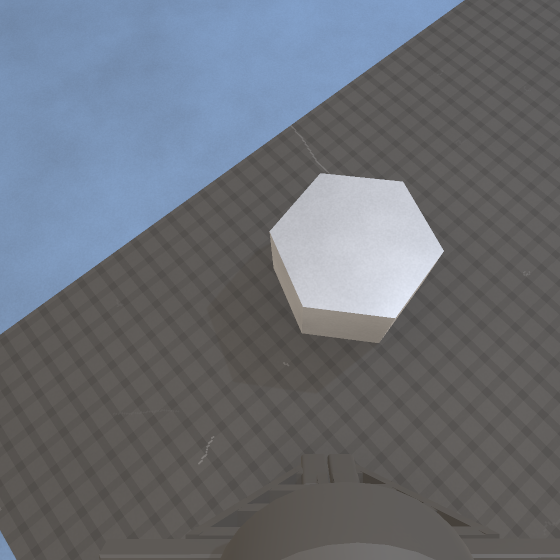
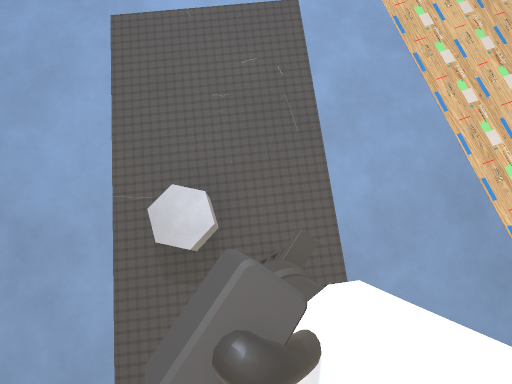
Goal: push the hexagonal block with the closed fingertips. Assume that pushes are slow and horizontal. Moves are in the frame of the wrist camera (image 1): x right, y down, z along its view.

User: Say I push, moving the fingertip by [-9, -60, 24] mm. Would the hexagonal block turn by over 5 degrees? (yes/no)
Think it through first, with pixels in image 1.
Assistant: The push goes from [327, 471] to [297, 285].
In image 1, it goes mostly up.
The center of mass is at [350, 260]. Projected to the push's height, it's at [348, 266].
The push's line passes left of the center of mass.
Pushing up, left of the center of mass, turns it clockwise.
Answer: yes
